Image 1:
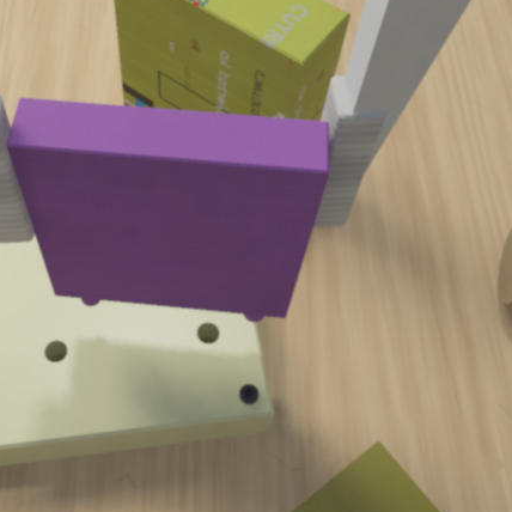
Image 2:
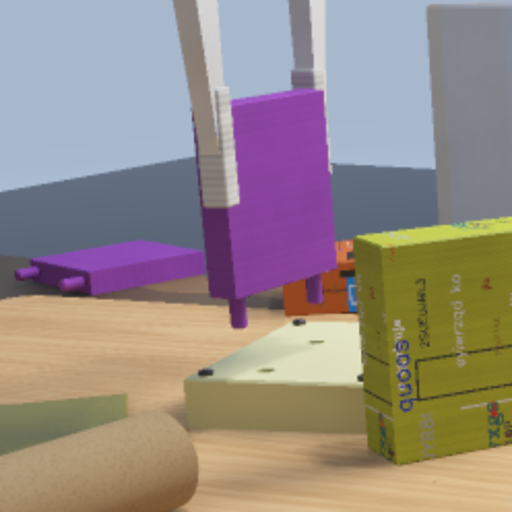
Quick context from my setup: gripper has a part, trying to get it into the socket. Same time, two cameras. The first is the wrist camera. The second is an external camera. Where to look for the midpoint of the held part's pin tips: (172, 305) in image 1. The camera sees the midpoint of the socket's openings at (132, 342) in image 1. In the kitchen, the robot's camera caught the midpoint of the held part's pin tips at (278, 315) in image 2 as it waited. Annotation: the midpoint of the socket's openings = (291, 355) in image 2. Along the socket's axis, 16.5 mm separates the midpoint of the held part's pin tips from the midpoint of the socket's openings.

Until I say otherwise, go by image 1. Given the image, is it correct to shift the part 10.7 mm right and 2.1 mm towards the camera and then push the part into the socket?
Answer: No. That move goes the wrong way. Roll the part 13° counterclockwise, as seen from its upper end. Shift the part 10.7 mm left and 2.1 mm towards the camera. Then slide it straight in.
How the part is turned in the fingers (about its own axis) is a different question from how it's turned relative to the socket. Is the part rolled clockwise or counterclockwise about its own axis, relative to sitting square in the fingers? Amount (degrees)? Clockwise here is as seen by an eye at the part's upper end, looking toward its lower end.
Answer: clockwise, 9°
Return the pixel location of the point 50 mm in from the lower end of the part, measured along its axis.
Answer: (169, 197)
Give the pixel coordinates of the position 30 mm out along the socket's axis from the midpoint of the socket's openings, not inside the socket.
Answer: (125, 293)
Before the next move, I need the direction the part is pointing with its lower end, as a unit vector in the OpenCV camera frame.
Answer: [0.01, 0.54, 0.84]
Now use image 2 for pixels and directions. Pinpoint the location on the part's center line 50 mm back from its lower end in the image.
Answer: (265, 162)
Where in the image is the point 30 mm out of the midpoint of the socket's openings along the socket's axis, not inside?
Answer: (283, 268)
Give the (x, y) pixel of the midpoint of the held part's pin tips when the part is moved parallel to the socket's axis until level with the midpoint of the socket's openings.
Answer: (282, 363)
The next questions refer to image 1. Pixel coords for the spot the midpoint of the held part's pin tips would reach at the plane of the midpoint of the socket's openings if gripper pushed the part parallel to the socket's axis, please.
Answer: (172, 331)
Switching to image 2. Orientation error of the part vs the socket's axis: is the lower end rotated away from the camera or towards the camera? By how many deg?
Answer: 0°
